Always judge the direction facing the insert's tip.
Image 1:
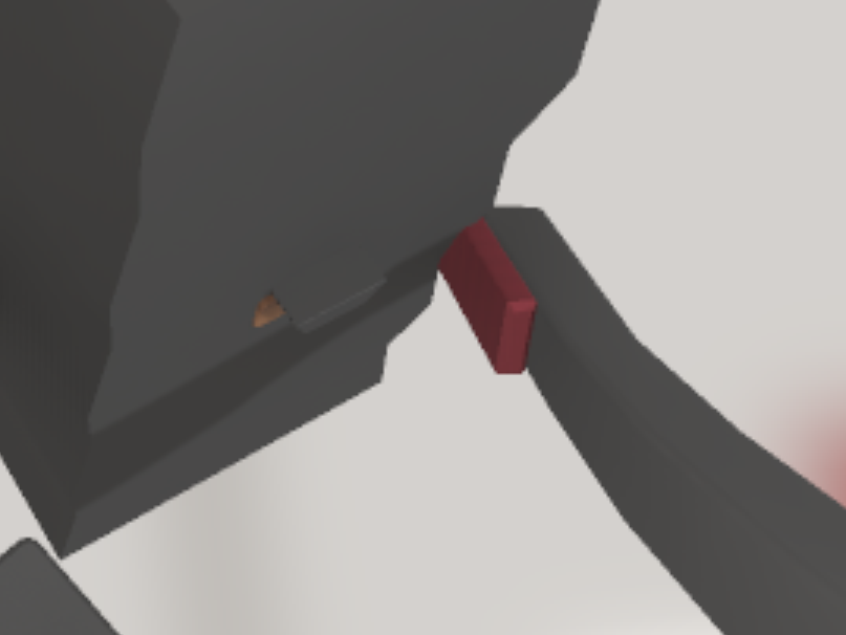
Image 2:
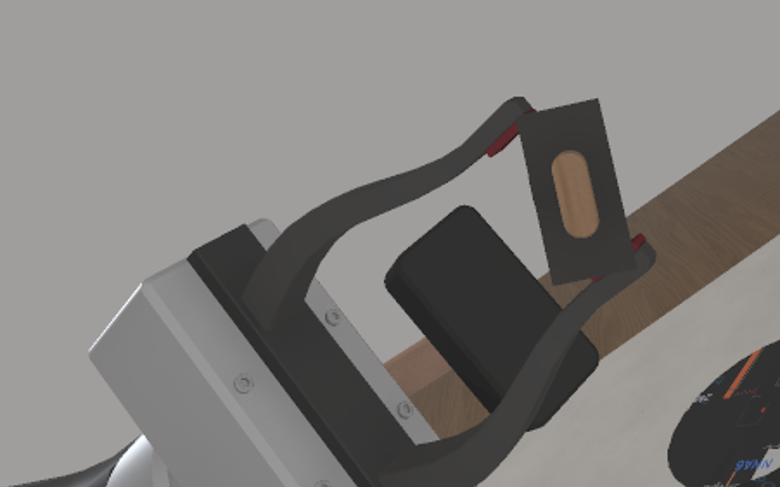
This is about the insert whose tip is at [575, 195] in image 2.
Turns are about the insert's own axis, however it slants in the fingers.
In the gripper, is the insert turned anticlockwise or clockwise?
Clockwise

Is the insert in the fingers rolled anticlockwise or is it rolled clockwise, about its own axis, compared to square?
Clockwise
